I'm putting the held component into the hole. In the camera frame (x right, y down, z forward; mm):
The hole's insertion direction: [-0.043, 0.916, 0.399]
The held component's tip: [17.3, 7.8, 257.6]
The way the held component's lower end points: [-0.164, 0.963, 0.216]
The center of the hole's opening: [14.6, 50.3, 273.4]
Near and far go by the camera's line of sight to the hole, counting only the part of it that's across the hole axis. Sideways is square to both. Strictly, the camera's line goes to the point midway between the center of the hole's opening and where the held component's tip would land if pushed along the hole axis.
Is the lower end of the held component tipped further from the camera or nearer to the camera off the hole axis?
Nearer
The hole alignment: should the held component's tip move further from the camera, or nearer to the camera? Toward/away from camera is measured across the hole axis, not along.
Nearer
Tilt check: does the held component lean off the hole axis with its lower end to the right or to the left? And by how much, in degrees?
6° left
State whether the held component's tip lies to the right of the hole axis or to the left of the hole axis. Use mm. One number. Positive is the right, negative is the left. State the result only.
0.6
